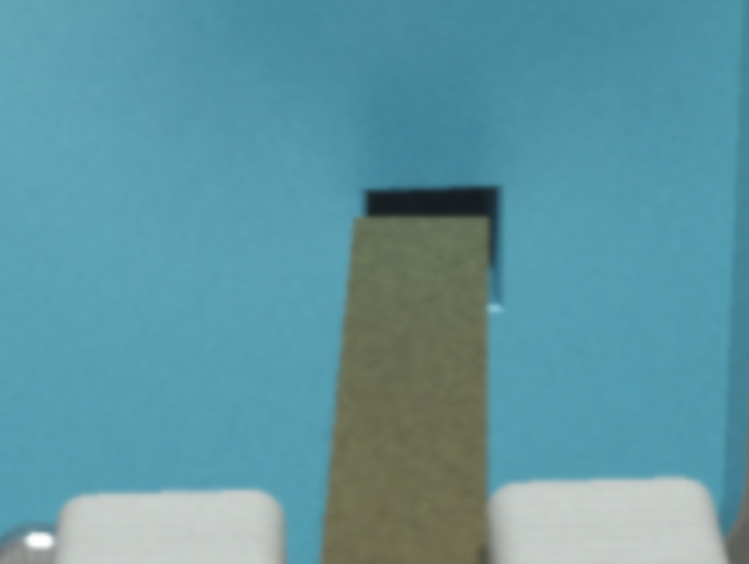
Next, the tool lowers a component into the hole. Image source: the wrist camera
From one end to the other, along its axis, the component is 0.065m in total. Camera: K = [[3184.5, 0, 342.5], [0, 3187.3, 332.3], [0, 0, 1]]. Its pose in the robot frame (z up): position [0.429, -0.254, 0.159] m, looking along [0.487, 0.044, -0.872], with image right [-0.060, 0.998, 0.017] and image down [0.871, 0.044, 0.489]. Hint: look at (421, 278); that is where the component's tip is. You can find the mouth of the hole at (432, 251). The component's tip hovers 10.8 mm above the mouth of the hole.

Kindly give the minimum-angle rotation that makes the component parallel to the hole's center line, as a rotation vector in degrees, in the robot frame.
[-4, 2, 0]
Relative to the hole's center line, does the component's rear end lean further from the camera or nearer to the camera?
Nearer
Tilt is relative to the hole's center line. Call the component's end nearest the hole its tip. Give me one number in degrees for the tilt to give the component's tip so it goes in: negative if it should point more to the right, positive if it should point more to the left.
+3°
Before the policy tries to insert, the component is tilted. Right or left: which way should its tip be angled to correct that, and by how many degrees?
Left, 3 degrees
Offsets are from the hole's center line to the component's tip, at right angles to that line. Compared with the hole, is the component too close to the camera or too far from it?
Too close
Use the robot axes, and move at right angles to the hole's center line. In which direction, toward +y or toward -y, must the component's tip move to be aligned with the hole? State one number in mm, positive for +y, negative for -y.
1.4
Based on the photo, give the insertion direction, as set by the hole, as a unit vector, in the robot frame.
[0.00, 0.00, -1.00]
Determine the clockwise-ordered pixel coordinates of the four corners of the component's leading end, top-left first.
(353, 218), (488, 217), (489, 338), (356, 338)
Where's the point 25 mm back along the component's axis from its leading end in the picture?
(411, 489)
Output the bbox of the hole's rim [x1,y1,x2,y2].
[364, 189, 499, 311]
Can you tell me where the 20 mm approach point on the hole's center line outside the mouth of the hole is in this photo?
(447, 414)
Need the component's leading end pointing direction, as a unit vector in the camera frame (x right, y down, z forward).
[0.04, -0.46, 0.89]
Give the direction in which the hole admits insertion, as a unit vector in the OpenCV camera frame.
[-0.02, -0.49, 0.87]
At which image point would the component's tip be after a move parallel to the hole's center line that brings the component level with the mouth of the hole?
(415, 196)
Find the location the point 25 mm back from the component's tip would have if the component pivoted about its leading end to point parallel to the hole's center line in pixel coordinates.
(440, 505)
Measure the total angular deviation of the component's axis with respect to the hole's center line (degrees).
4°
